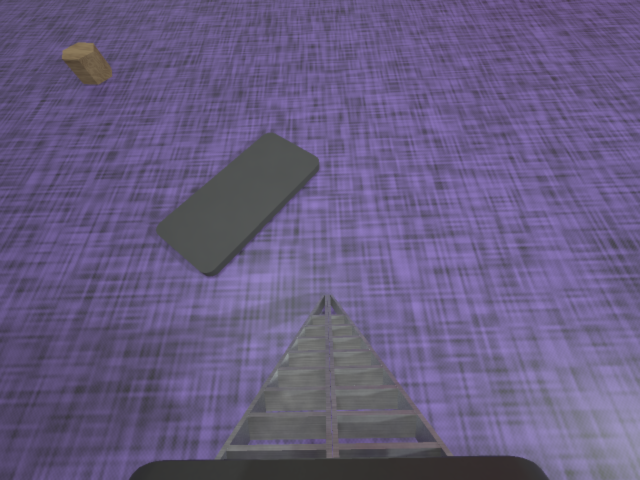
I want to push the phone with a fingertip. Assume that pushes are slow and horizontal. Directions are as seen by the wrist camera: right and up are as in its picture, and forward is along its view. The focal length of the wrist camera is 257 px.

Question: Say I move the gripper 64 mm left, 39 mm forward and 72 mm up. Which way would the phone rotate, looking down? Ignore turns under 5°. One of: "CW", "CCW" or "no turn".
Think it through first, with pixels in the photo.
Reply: The push goes from (327, 299) to (250, 203).
In the photo, it goes mostly up.
The center of mass is at (244, 195).
The push's line passes through the center of mass.
Pushing up, through the center of mass, slides it with almost no turn.
Answer: no turn
